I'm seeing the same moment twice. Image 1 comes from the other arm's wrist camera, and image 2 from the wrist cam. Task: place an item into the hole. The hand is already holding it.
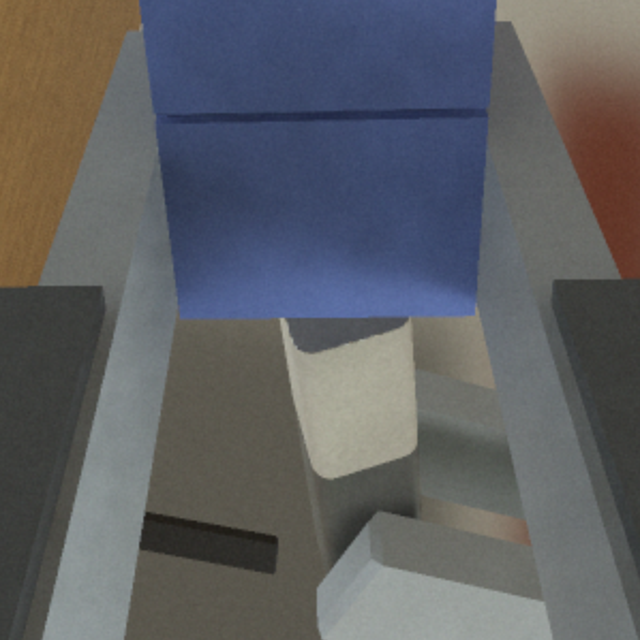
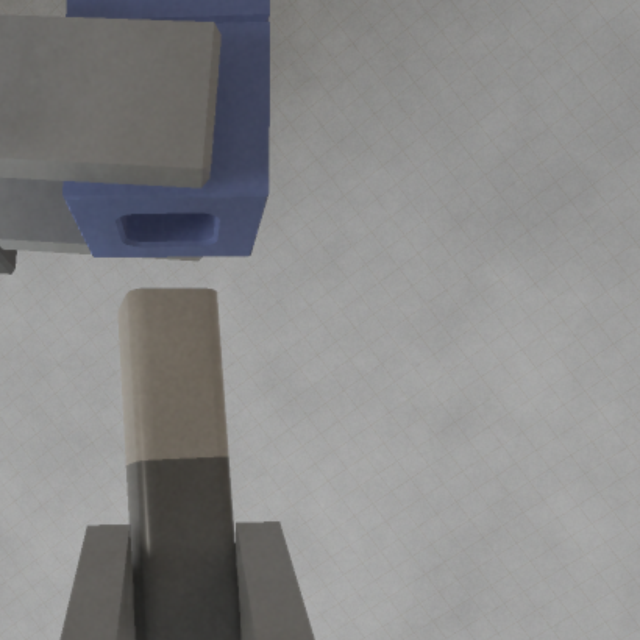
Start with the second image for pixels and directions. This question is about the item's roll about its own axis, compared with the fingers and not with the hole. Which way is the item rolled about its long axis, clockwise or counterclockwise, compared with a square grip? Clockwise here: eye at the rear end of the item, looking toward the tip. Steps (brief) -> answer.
Across its tip, its midline runs from (121, 302) to (208, 302)
Square in the fingers, that would run from (121, 305) to (210, 298)
So it's rolled about 14° clockwise
So: Clockwise
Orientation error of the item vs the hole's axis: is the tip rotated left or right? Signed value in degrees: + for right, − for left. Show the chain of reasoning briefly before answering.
Tip at (165, 302)
50 mm back along its center line: (185, 620)
If it were straight, that would be at (162, 616)
The difference has a component of 23.1 px right
At about 6.45 px/mm, that's 23.1 / 6.45 = 3.6 mm
Its rear end leans asin(3.6 / 50) = 4° that way, so its tip points left
So: -4
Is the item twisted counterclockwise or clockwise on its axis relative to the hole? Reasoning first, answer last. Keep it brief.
Across its tip, its midline runs from (121, 302) to (208, 302)
Matched to the hole, that would run from (121, 305) to (210, 298)
So it's rolled about 15° clockwise
So: Clockwise
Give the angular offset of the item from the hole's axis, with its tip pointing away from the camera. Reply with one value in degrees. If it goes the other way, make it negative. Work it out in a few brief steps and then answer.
If it were straight, the item would be seen about 77° from end-on
It's seen about 73° from end-on
Its rear end leans 77 - 73 = 4° towards the camera, so its tip points away from the camera
So: +4
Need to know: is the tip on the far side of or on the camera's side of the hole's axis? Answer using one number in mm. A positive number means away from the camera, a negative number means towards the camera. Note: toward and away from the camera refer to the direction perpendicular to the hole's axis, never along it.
-1.6
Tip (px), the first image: (339, 289)
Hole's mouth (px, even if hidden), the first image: (323, 212)
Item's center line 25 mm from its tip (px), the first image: (353, 411)
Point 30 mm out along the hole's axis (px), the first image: (328, 387)
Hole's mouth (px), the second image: (168, 231)
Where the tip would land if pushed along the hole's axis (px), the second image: (166, 228)
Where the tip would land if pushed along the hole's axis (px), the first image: (337, 213)
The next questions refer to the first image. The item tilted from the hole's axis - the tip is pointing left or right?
Left
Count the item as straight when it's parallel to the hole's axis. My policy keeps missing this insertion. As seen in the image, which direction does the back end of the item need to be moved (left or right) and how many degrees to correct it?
Left, 3 degrees
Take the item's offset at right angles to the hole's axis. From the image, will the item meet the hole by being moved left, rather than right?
Yes
